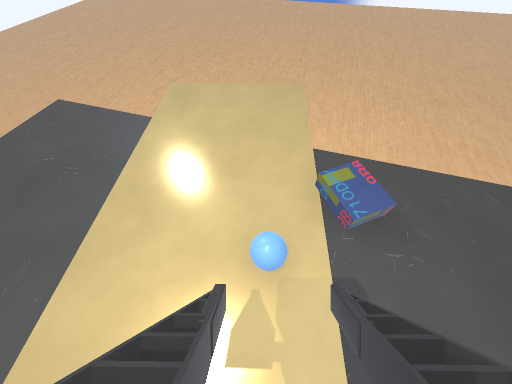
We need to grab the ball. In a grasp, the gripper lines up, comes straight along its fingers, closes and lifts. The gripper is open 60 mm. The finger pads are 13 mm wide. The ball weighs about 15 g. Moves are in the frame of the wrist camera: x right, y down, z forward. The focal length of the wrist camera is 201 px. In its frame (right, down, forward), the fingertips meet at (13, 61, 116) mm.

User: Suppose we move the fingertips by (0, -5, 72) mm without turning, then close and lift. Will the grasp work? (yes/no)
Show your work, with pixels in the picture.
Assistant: Open fingertips: (237, 251) and (301, 251)
Their height above the table: 21 mm
Way in: clear.
The fingers overlap it by 14 mm from their tips.
Width at the pads: 34 mm
Once gripped, the pads press on it about 15° from head-on.
Weight: about 15 g
Center of mass: (268, 250)
The pads can hold that.
Answer: yes

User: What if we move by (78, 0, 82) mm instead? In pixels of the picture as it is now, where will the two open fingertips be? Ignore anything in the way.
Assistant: (317, 253) and (378, 253)

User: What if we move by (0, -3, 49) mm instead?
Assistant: (235, 262) and (308, 262)

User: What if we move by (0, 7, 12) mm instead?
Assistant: (229, 298) and (323, 298)

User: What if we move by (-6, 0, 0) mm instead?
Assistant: (216, 296) and (320, 297)
